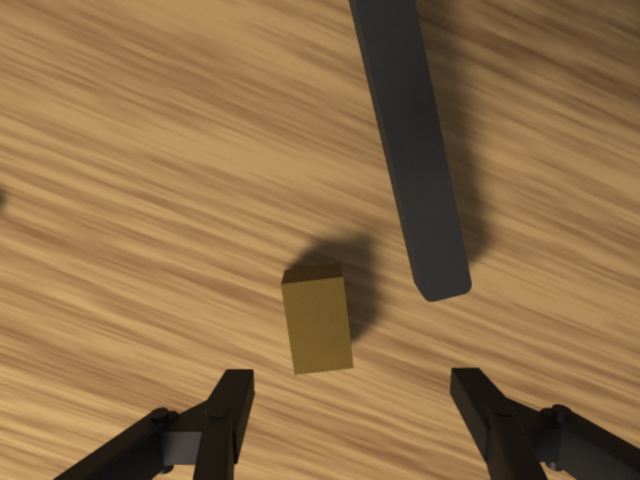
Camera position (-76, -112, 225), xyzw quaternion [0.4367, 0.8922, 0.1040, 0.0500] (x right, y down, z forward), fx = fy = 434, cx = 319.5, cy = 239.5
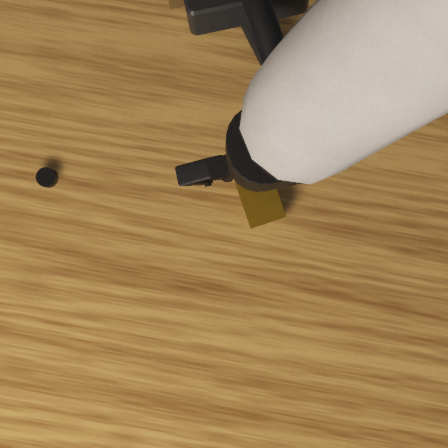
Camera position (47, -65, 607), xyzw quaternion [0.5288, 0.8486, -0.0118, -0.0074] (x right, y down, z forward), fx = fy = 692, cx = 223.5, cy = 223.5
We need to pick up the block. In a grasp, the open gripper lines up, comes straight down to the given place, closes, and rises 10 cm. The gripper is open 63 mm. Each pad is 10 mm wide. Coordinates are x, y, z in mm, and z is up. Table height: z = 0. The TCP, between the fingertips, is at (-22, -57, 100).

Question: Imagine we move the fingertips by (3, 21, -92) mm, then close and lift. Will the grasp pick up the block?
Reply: No.

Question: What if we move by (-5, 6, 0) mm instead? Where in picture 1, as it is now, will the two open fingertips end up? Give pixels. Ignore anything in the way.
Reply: (279, 381) and (475, 379)

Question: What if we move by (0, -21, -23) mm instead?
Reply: (216, 316) and (388, 315)

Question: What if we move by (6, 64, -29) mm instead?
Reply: (383, 440) and (537, 439)

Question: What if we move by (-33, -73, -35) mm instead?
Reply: (158, 155) and (332, 154)
